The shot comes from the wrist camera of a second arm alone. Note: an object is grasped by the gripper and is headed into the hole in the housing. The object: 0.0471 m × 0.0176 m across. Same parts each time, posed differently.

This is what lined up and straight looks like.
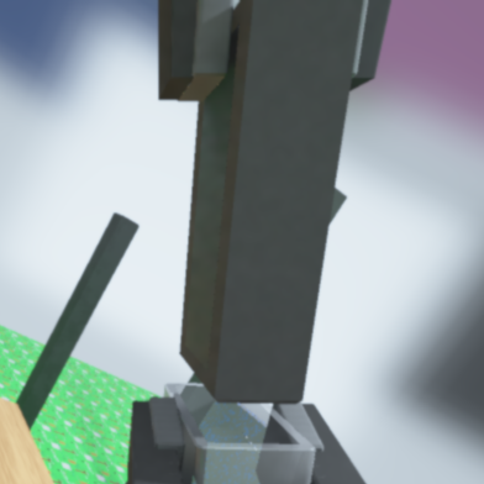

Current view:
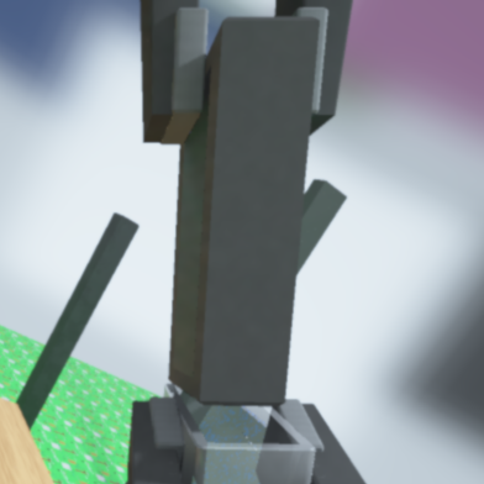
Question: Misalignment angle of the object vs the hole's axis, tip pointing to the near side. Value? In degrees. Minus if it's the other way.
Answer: 8
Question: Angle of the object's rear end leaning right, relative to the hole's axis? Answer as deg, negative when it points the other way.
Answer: -2
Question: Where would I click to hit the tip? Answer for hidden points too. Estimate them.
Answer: (217, 393)
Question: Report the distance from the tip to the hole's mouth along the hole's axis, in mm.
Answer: 3

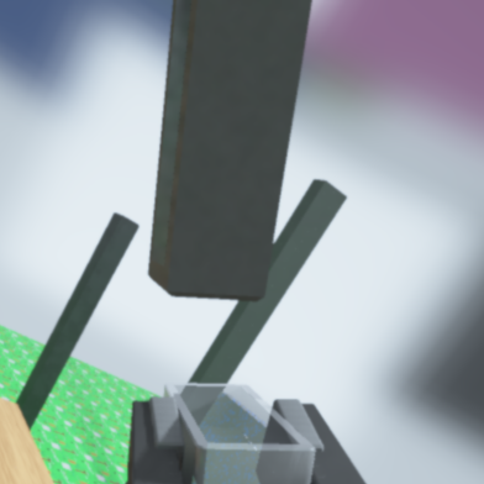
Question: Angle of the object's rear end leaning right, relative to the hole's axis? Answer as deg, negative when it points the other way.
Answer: 2
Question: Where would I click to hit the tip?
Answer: (195, 288)
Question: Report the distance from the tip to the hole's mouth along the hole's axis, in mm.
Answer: 29

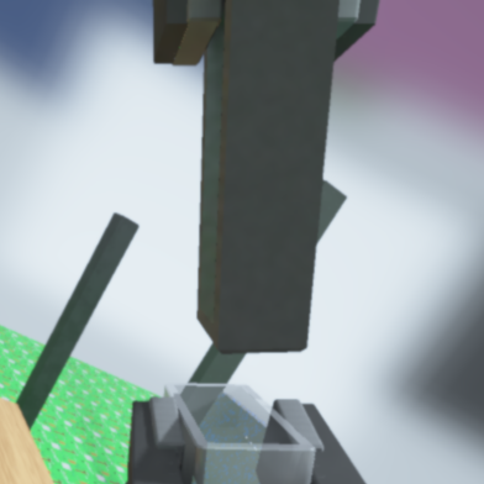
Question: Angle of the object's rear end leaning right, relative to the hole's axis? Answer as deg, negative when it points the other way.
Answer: -3
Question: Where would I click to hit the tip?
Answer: (242, 335)
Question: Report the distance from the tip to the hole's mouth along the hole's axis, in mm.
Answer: 17

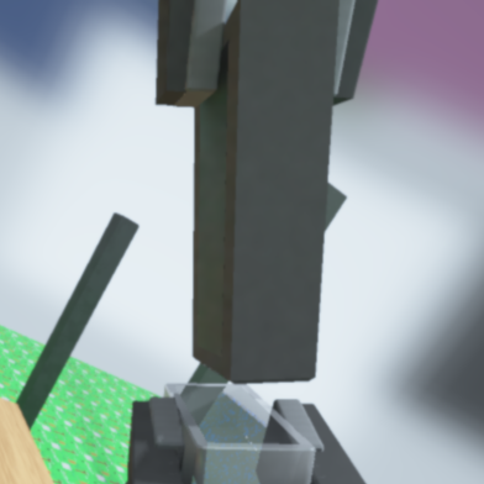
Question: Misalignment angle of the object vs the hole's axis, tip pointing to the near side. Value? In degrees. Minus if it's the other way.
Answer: 4
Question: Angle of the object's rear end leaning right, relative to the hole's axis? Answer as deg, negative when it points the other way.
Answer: -4
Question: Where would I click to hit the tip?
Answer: (243, 369)
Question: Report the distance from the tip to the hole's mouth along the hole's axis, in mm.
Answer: 9

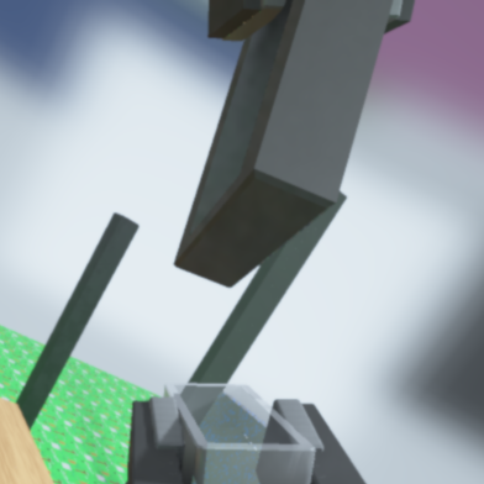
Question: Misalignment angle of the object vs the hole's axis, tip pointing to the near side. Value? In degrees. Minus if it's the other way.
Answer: 31
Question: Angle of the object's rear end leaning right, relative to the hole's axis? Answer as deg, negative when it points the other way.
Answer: 10
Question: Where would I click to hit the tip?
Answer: (240, 242)
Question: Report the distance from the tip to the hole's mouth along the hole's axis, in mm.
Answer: 38

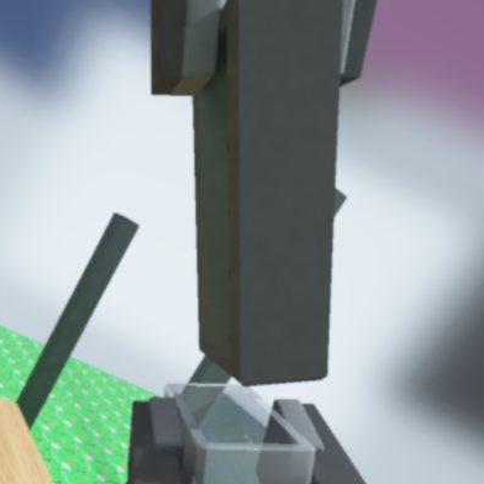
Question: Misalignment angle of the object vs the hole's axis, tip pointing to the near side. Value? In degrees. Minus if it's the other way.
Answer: 1
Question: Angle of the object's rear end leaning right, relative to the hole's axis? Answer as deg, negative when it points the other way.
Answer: -6
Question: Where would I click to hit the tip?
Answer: (252, 365)
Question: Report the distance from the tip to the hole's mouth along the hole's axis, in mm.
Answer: 10

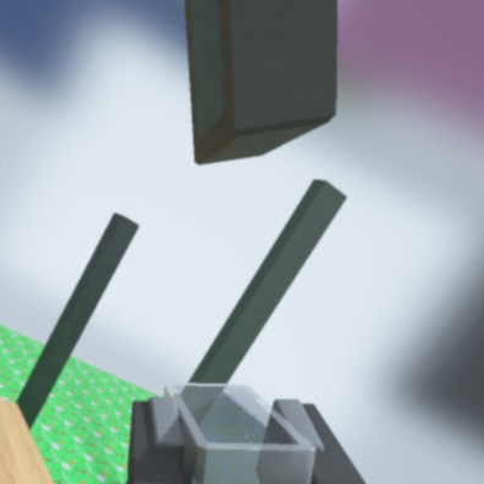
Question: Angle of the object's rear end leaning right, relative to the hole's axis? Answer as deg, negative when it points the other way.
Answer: -8
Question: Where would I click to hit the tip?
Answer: (252, 147)
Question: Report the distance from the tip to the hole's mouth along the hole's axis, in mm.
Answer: 58
